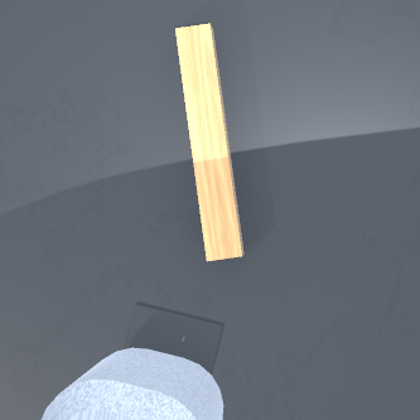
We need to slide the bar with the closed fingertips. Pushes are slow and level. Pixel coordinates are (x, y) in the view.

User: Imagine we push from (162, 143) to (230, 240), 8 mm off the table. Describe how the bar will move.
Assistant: It slides, and turns counterclockwise by about 15° (seen from above).
